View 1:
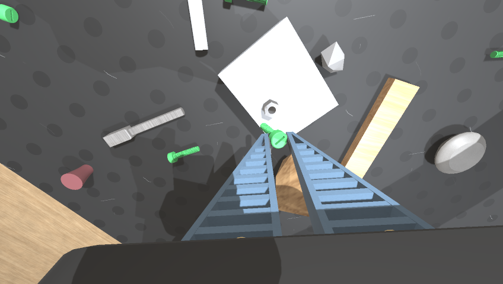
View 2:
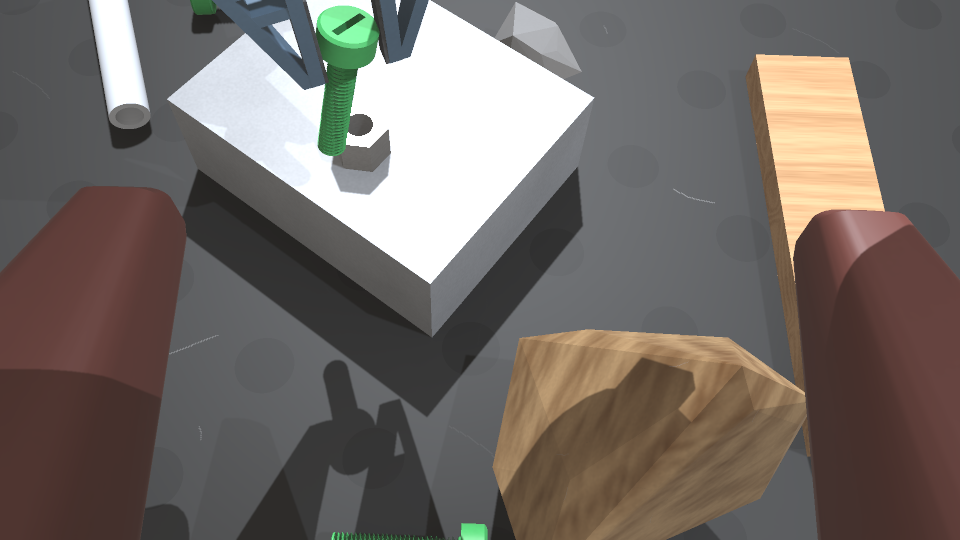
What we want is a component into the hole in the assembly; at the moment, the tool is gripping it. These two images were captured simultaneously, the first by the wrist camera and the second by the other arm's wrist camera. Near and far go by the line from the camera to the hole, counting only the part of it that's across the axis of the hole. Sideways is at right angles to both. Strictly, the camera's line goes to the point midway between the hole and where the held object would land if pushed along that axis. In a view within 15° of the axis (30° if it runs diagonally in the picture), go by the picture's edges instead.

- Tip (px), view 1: (263, 126)
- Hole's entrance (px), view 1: (272, 110)
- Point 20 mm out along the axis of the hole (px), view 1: (275, 118)
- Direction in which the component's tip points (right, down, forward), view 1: [-0.27, -0.35, 0.90]
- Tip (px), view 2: (331, 146)
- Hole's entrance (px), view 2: (359, 124)
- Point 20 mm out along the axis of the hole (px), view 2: (350, 65)
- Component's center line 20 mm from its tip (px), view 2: (341, 77)
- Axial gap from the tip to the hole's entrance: 8 mm
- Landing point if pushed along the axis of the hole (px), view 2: (335, 168)
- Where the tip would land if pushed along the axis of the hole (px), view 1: (262, 122)
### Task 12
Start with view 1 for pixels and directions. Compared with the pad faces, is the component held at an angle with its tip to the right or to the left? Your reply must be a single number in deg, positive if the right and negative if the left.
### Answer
-17
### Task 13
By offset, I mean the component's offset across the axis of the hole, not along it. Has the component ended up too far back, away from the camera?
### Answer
Yes
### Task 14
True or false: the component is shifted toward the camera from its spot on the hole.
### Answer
False
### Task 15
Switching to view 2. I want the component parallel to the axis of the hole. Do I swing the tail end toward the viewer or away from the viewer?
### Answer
Toward
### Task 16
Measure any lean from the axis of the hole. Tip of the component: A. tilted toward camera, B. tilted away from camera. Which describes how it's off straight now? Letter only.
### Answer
A
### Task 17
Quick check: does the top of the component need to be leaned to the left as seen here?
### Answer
Yes.
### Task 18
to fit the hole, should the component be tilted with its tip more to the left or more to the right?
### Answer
right
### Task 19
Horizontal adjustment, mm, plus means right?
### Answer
7 mm
